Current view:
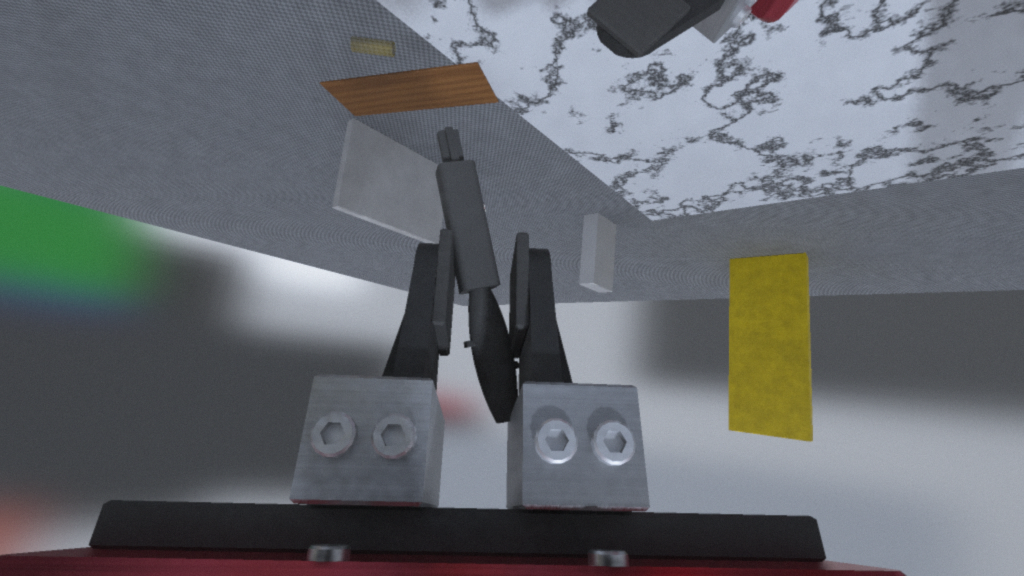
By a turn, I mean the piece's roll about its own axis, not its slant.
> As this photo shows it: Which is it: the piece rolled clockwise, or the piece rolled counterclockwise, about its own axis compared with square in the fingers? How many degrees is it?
Clockwise, 12.4°

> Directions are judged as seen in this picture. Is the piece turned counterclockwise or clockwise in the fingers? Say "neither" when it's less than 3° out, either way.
Clockwise

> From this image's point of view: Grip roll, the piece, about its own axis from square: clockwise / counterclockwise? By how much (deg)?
Clockwise, 12.4°
